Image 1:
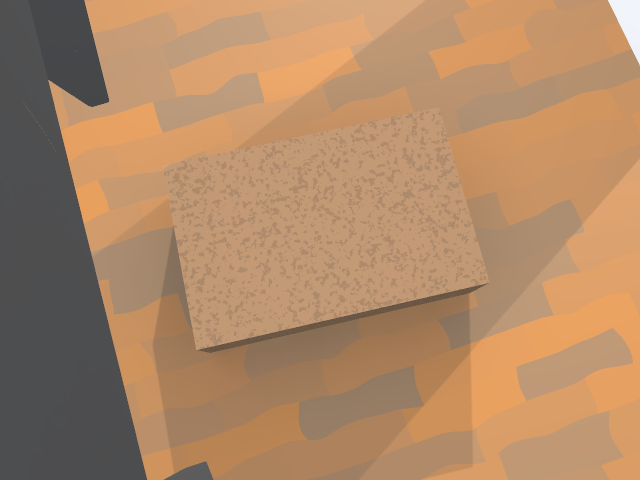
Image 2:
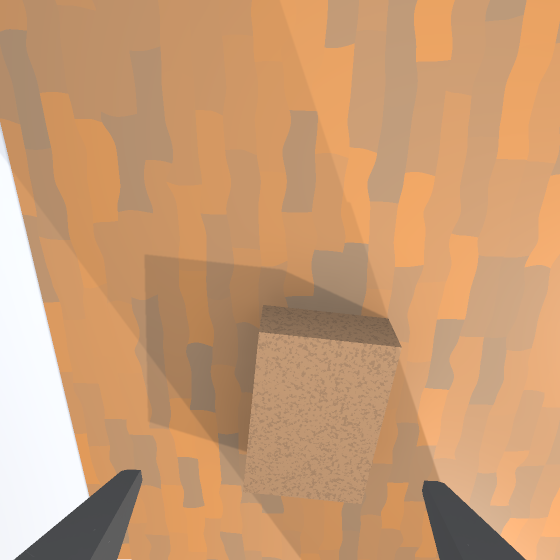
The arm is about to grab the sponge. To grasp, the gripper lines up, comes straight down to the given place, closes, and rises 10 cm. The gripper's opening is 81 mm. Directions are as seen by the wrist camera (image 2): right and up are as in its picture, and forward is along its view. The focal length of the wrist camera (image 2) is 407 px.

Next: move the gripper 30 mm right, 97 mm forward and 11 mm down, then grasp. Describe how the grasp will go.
A finger hits the sponge on the way in.

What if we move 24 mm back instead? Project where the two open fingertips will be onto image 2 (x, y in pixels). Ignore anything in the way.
(105, 525) and (460, 539)

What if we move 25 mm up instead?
(141, 390) and (422, 399)

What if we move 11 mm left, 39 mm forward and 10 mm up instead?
(146, 400) and (357, 407)

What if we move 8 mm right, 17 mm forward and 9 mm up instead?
(181, 422) and (428, 431)

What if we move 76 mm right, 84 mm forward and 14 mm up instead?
(352, 365) and (517, 370)

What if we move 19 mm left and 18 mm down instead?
(77, 535) and (358, 546)
